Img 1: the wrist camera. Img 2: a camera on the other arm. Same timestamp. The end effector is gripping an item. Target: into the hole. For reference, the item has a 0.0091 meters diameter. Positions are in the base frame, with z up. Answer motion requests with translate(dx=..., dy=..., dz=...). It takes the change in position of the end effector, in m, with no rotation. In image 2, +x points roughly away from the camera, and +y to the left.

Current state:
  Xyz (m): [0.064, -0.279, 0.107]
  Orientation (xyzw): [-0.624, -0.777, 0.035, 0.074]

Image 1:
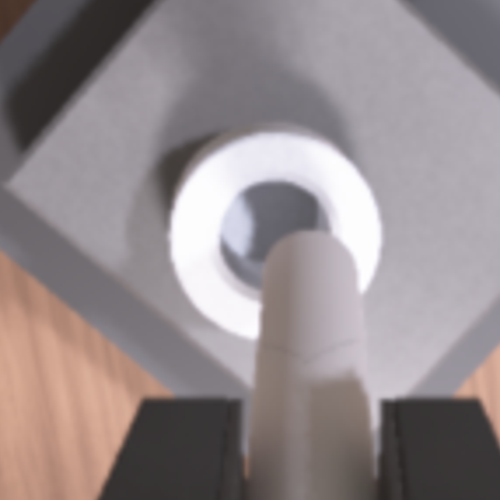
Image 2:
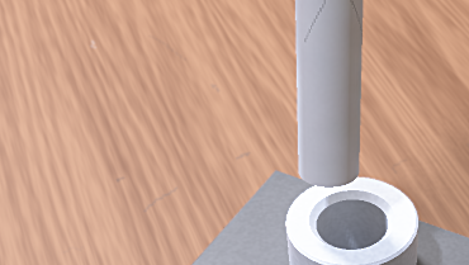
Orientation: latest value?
[-0.624, -0.777, 0.035, 0.074]
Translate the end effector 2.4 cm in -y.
translate(dx=0.000, dy=-0.024, dz=0.000)
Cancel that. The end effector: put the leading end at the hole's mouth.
translate(dx=-0.002, dy=-0.003, dz=-0.009)
